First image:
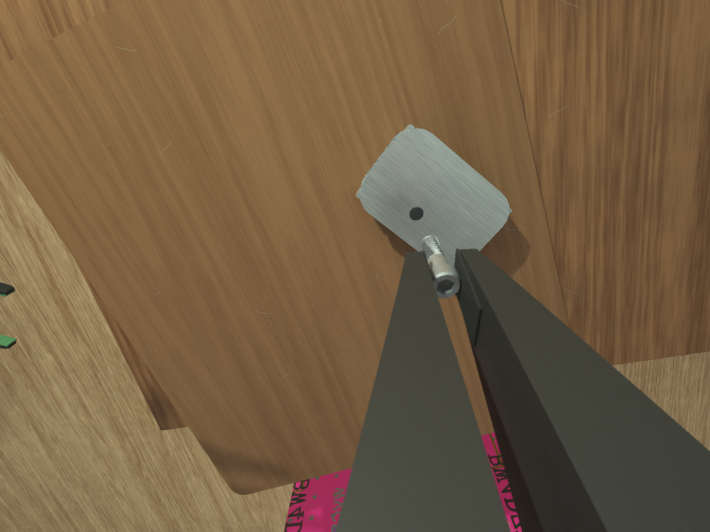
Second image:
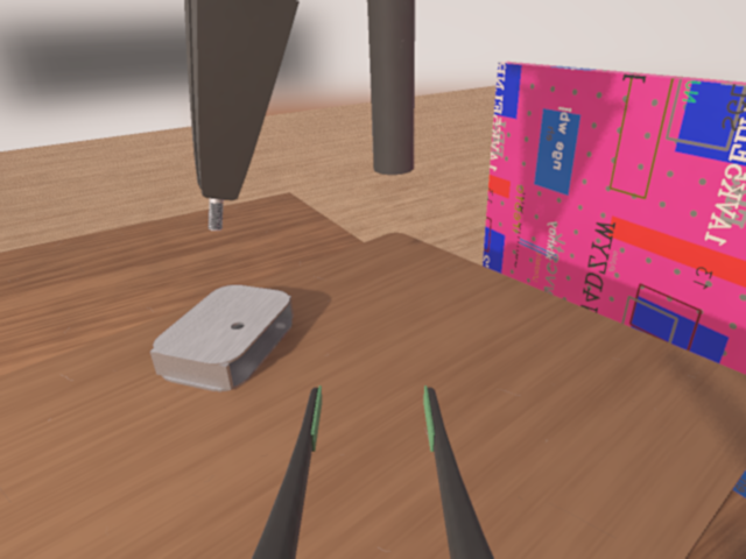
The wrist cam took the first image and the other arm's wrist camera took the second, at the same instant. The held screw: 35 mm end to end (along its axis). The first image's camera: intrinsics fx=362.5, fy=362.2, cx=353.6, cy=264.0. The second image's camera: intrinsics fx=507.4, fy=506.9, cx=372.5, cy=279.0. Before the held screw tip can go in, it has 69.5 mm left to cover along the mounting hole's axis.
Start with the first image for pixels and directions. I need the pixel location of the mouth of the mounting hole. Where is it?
(416, 214)
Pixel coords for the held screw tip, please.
(429, 242)
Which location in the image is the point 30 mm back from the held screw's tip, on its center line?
(442, 279)
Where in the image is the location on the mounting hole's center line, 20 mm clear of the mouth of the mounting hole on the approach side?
(420, 221)
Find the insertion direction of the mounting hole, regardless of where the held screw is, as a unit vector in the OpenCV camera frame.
[0.04, -0.35, 0.94]
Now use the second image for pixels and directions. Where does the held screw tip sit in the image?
(215, 228)
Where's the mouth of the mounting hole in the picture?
(237, 325)
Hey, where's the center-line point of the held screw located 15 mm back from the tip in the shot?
(216, 203)
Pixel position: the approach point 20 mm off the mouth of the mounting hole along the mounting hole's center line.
(232, 299)
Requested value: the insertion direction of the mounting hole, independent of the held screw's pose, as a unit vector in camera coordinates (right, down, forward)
[0.03, 0.88, 0.47]
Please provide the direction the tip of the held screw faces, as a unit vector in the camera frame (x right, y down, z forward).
[-0.15, 0.91, 0.38]
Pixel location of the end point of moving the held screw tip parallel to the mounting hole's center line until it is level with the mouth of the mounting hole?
(234, 328)
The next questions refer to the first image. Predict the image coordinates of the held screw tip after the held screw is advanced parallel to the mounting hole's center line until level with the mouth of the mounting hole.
(412, 210)
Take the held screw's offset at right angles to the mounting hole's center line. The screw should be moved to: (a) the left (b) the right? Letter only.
b
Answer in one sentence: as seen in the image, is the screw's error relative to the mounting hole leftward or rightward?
Its error is leftward.
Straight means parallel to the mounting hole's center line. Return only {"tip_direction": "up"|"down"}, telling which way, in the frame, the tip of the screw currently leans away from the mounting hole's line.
{"tip_direction": "up"}
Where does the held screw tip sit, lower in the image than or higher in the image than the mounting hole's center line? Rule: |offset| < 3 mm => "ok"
ok
